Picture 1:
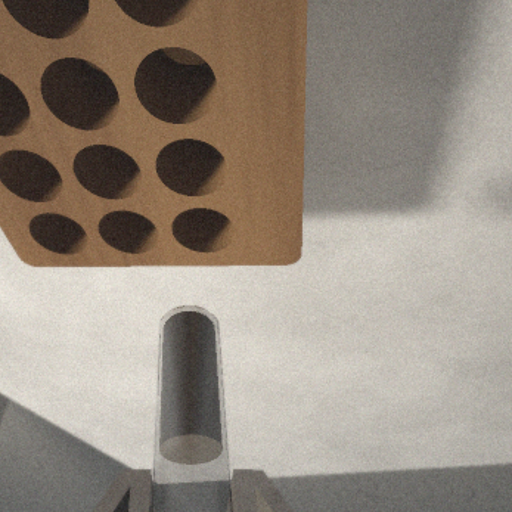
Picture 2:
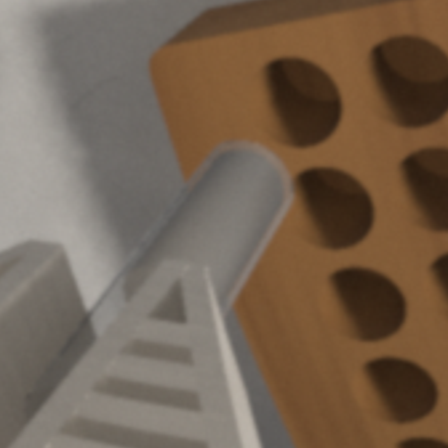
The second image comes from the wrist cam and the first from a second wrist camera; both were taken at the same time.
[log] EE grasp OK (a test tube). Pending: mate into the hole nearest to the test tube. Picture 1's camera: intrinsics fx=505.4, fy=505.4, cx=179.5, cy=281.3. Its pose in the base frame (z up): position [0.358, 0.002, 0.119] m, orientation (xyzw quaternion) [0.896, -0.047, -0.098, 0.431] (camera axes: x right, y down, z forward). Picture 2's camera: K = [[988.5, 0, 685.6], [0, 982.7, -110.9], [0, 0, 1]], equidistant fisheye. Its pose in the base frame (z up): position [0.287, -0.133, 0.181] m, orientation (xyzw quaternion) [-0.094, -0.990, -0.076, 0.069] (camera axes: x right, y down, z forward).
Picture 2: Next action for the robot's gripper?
Tilt the test tube's back end 8 degrees right and 7 degrees up in the image, pivoting on its tip. Then slide it straight in.
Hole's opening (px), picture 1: (203, 231)
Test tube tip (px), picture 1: (188, 323)
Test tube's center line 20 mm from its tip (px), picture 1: (190, 406)
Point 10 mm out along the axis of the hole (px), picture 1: (198, 262)
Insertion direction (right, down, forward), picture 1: [0.13, -0.78, 0.61]
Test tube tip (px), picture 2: (251, 177)
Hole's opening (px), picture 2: (295, 103)
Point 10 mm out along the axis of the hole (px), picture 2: (280, 125)
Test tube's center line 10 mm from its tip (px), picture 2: (224, 217)
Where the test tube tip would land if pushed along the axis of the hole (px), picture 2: (296, 106)
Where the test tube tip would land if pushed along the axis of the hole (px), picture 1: (202, 229)
